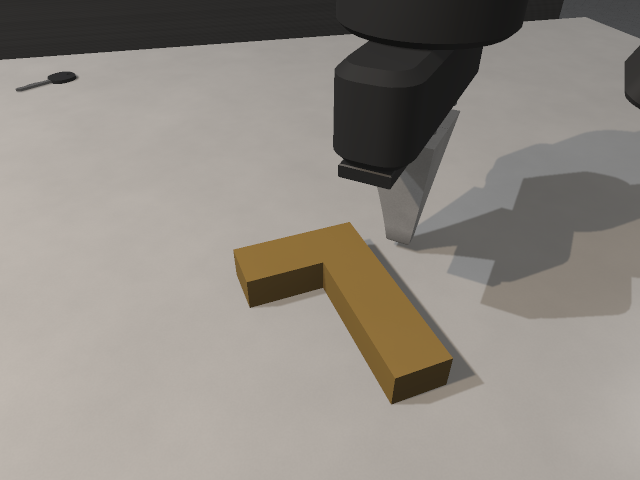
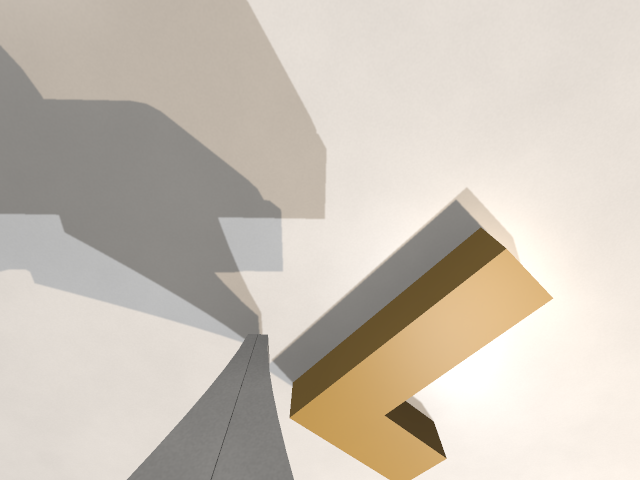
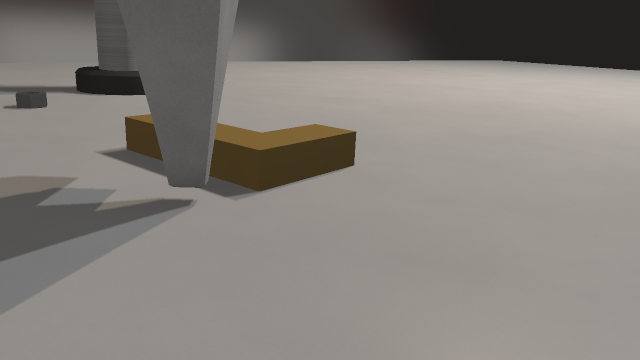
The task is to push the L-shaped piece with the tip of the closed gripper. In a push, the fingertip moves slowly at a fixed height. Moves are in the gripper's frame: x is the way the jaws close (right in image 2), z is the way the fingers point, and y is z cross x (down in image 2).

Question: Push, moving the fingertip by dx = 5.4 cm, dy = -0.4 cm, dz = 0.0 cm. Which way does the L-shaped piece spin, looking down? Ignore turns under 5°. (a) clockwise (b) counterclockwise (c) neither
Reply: a
